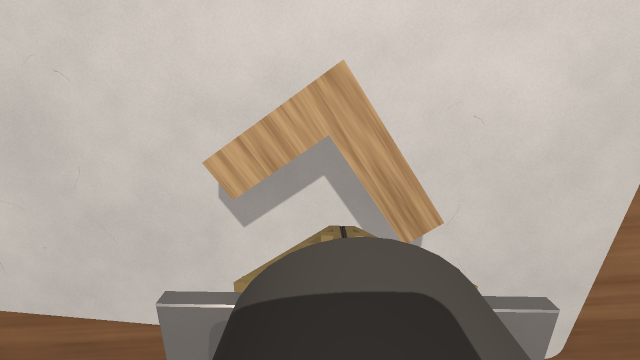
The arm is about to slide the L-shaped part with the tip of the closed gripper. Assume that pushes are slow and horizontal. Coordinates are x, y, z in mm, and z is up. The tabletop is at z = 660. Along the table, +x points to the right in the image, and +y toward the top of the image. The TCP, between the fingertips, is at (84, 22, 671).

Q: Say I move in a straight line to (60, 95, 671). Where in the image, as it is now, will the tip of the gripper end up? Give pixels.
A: (286, 68)

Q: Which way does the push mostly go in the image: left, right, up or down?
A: up

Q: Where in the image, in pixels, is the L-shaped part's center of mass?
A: (333, 151)

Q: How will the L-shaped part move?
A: It slides, and turns clockwise by about 35° (seen from above).

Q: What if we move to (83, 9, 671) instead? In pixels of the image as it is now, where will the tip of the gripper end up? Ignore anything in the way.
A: (340, 256)

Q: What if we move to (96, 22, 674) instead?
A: (368, 236)

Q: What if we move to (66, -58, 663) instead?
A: (307, 348)

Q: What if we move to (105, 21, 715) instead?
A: (413, 300)
